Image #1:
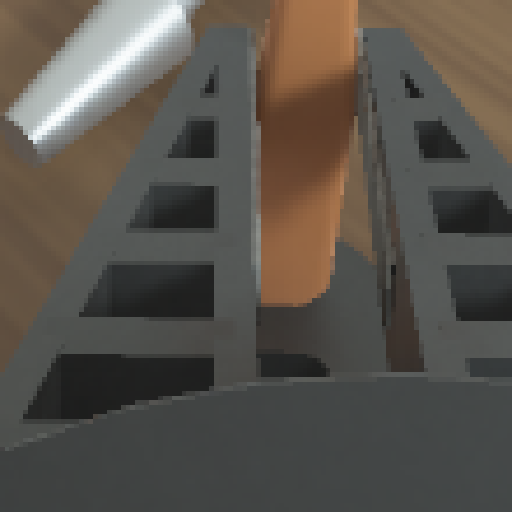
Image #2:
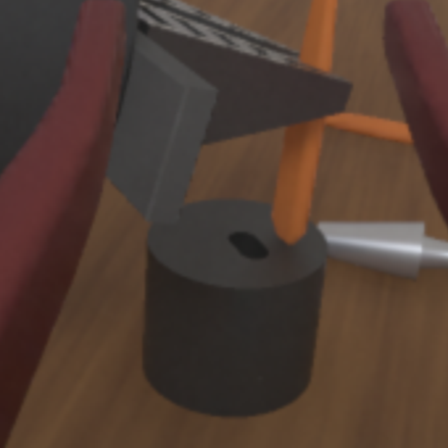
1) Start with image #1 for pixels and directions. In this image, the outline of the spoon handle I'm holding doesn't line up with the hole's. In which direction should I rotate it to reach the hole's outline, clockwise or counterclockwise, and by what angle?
Clockwise, 4°.
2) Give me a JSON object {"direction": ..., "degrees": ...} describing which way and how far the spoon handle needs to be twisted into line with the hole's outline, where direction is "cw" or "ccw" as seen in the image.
{"direction": "cw", "degrees": 4}
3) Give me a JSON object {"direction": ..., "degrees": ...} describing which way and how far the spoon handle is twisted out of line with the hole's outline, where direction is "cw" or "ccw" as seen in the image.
{"direction": "ccw", "degrees": 4}
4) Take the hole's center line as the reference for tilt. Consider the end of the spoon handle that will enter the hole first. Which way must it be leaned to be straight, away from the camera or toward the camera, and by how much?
Away from the camera, 3°
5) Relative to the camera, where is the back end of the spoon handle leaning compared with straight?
Away from the camera
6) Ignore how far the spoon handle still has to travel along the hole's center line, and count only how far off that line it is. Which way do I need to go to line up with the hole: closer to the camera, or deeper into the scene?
Closer to the camera.
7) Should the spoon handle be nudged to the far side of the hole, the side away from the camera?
No
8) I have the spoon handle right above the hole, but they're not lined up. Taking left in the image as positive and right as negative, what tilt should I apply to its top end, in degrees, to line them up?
2°
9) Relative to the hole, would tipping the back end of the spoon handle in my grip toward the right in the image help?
No
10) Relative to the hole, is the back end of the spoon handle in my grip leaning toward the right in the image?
Yes
